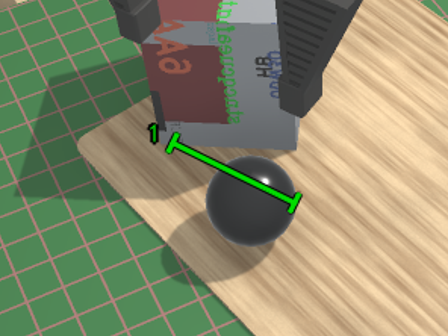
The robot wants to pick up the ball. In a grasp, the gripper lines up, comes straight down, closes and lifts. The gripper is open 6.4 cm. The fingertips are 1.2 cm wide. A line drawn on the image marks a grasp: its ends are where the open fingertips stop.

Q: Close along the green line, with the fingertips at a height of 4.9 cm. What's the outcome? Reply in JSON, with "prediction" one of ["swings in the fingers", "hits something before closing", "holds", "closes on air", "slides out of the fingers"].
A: {"prediction": "closes on air"}
